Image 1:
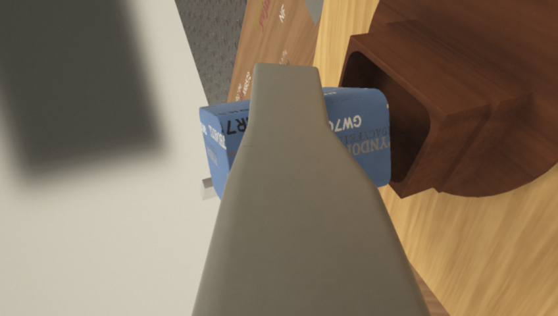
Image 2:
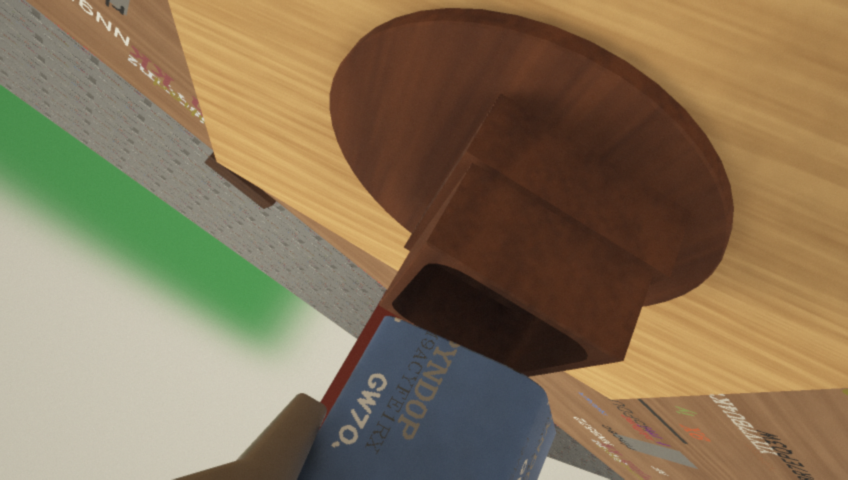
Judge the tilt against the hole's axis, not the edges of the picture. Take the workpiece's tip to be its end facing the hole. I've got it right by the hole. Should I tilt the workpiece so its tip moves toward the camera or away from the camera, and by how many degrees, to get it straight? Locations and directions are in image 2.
Tip away from the camera, 3°
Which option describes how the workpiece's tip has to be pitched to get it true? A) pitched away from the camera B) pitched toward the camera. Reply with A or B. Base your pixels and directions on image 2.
A
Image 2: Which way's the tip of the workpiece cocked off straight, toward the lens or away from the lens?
Toward
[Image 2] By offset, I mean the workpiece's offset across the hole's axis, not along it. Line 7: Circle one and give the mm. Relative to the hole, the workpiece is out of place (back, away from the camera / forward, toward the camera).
Back, away from the camera, 1.0 mm
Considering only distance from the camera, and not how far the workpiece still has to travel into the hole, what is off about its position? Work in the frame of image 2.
It is too far from the camera
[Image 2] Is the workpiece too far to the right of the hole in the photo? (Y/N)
Y
